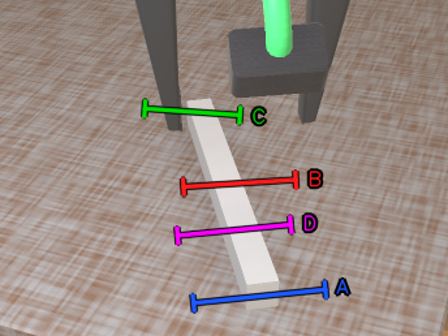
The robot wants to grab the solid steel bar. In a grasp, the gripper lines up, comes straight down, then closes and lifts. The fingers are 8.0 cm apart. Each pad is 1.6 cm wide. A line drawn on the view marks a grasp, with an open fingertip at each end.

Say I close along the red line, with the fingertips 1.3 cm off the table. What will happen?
It's held firmly, and lifts cleanly.
